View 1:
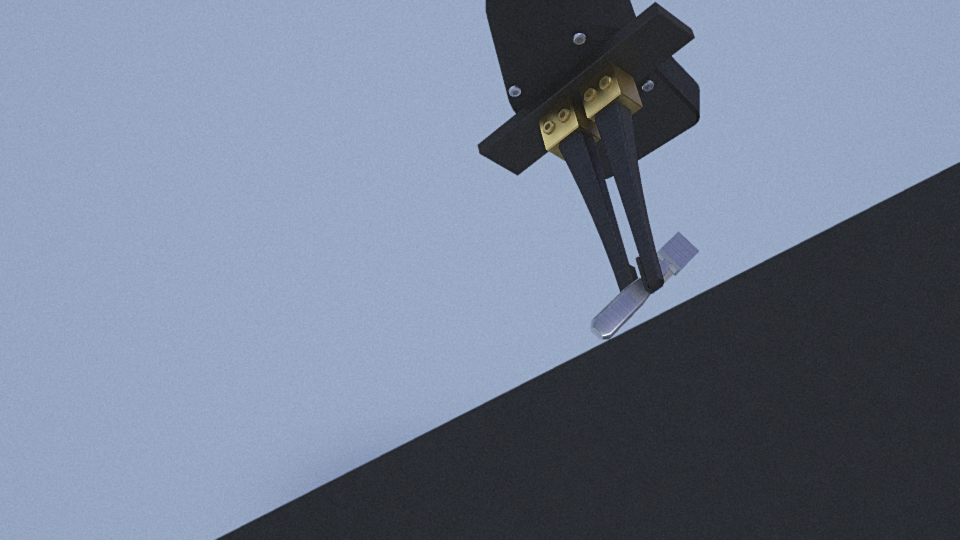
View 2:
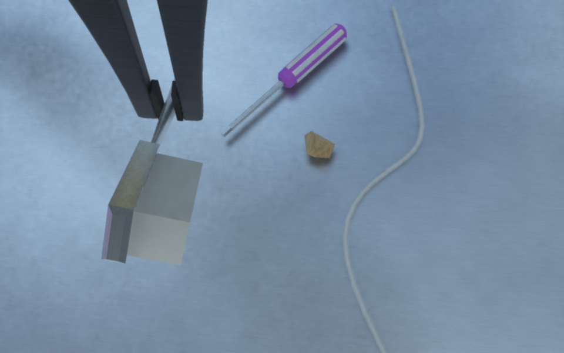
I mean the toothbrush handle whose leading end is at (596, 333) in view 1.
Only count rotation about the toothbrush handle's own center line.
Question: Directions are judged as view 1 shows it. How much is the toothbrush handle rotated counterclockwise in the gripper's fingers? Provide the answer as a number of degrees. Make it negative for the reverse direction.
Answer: 10
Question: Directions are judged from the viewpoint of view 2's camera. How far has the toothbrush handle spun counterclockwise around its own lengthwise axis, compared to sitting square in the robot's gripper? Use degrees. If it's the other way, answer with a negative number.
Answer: -10
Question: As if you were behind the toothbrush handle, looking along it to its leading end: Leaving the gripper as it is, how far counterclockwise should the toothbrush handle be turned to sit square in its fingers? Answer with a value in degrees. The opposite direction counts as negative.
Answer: 10
